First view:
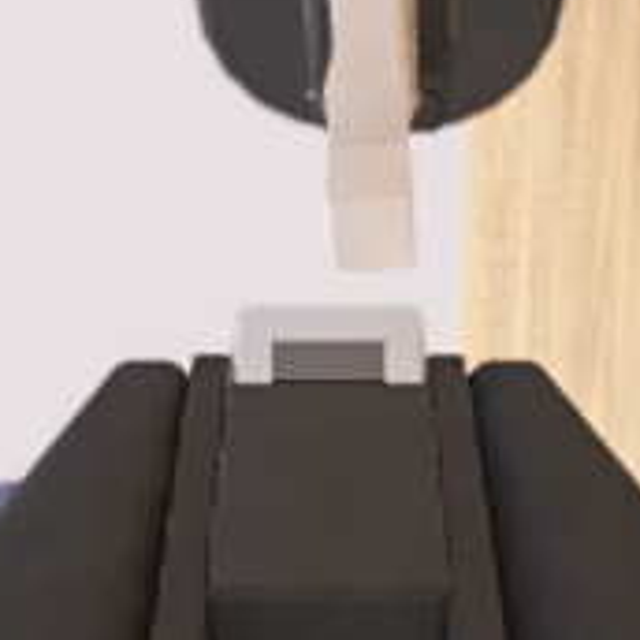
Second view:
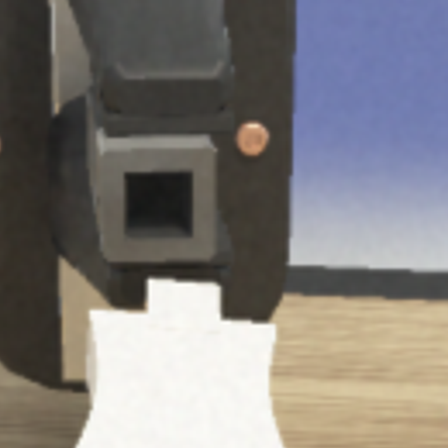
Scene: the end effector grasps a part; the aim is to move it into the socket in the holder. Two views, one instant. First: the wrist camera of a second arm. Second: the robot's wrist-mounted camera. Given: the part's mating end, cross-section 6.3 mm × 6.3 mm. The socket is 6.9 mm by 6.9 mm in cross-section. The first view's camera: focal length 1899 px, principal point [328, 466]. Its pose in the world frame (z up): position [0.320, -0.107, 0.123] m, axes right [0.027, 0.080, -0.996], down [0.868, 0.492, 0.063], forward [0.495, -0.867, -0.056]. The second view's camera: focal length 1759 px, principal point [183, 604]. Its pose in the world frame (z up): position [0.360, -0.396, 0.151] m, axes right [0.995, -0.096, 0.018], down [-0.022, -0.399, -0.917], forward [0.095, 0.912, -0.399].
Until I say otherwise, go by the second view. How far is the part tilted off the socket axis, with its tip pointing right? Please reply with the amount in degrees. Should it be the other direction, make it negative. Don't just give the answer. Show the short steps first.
Tip at [180, 314]
20 mm back along its center line: [180, 400]
If it were straight, that would be at [203, 394]
The difference has a component of 23.3 px left
At about 12.27 px/mm, that's 23.3 / 12.27 = 1.9 mm
Its back end leans asin(1.9 / 20) = 5° that way, so its tip points right
Answer: 5
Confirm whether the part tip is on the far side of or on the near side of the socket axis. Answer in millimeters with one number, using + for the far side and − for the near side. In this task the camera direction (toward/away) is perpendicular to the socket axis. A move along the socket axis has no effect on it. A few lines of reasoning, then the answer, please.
The second view: tip at [180, 314], socket at [158, 205]
The first view: tip at [370, 234], socket at [328, 390]
Let g be the gap along the axis, d the offset away from the second view's camera, and s the offset to the right in the second view
s ≈ -0.9 mm
In the second view it looks 9.8 mm out along the axis: 0.28 g + 0.96 d + 0.01 s = 9.8
In the first view it looks 11.6 mm out along the axis: 0.46 g - 0.24 d - 0.86 s = 11.6
Solving: g = 25.1 mm, d = 2.9 mm
Answer: 2.9
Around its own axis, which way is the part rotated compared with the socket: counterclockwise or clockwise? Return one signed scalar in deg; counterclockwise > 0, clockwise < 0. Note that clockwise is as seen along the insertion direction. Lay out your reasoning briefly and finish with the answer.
Across its tip, its midline runs from [146, 311] to [214, 317]
Matched to the socket, that would run from [146, 314] to [214, 314]
So it's rolled about 5° clockwise
Answer: -5
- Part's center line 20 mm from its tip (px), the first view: [372, 121]
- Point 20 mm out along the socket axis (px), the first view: [328, 263]
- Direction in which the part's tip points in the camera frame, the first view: [-0.02, 0.57, -0.82]
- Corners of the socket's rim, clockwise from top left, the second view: [124, 173], [192, 171], [192, 237], [126, 239]
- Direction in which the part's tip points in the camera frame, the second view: [0.00, -0.49, 0.87]
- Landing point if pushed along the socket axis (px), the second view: [158, 235]
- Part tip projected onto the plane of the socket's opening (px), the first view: [378, 388]
